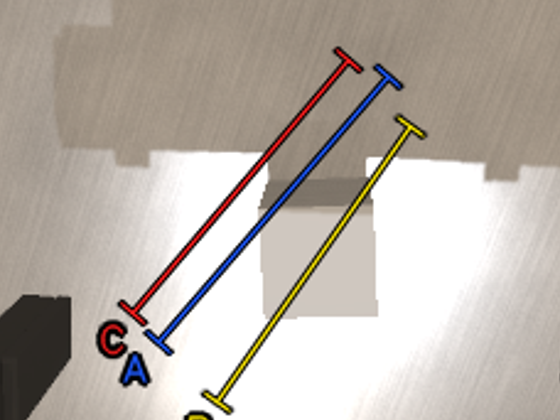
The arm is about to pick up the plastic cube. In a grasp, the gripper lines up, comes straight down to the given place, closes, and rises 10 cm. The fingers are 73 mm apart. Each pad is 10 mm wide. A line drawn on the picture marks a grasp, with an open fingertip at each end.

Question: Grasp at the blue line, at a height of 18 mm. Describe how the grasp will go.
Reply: A finger catches its edge, and pushes it aside.
